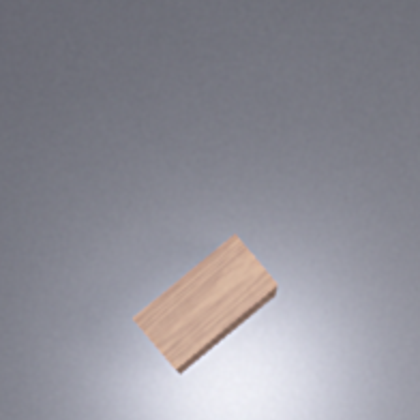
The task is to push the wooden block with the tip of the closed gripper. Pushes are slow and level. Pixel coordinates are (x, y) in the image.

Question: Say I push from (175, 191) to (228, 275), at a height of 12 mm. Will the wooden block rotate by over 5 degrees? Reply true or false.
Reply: true
